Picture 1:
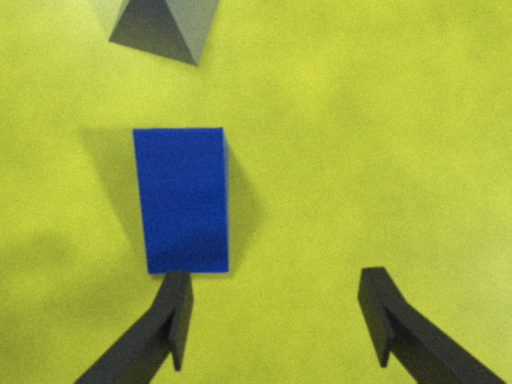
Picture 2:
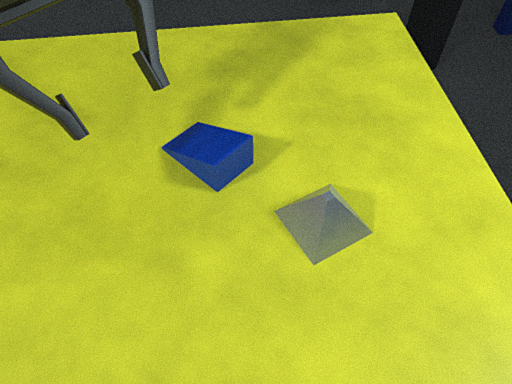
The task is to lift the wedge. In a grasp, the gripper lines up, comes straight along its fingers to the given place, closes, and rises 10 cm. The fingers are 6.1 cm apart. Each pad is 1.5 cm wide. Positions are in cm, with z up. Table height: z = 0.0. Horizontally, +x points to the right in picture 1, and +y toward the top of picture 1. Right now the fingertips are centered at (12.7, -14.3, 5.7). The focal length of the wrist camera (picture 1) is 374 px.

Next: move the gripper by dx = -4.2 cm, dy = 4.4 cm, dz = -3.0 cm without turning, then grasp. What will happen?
The fingers miss it, and close on air.

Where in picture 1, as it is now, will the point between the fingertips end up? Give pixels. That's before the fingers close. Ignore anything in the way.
(181, 177)

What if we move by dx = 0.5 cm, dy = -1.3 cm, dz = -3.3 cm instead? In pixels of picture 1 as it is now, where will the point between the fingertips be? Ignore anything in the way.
(283, 303)

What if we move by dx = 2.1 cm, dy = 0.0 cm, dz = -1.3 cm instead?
(325, 279)

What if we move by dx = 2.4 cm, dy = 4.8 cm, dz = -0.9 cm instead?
(332, 159)

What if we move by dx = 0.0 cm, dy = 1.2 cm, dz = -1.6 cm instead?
(273, 248)
